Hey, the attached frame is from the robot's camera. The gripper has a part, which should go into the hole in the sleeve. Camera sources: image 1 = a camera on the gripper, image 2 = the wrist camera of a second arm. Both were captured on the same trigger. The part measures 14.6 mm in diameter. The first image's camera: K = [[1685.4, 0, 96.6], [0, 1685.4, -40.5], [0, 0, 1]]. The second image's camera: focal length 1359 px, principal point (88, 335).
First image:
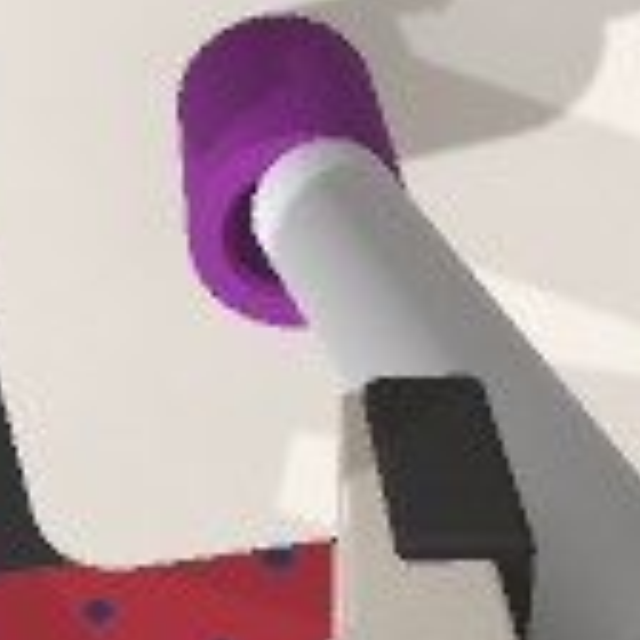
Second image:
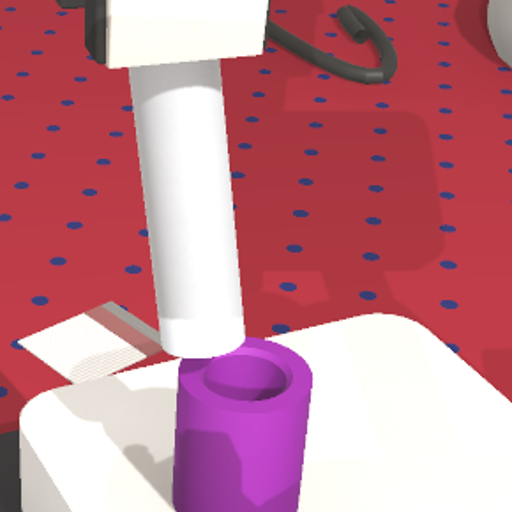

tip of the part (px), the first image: (323, 206)
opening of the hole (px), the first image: (300, 233)
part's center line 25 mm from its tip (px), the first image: (412, 332)
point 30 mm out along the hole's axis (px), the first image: (335, 416)
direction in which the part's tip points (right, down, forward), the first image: [-0.18, -0.29, 0.94]
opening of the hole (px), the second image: (245, 373)
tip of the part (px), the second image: (203, 340)
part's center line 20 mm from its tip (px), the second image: (191, 233)
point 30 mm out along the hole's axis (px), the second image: (257, 224)
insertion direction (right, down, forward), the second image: [0.00, 0.84, 0.55]
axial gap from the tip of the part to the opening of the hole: 7.3 mm
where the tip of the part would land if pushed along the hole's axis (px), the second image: (201, 374)
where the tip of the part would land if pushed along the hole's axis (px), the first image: (315, 169)
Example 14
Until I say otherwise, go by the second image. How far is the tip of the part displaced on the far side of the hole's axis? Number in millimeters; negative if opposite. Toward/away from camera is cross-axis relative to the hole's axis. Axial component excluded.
-1.4
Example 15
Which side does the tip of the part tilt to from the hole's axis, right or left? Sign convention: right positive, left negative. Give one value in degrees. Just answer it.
9
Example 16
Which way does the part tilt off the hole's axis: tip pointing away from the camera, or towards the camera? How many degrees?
8 degrees towards
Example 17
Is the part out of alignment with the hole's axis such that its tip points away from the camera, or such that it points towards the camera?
towards
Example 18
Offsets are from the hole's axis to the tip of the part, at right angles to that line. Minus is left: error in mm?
-7.8 mm
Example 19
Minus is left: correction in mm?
7.8 mm
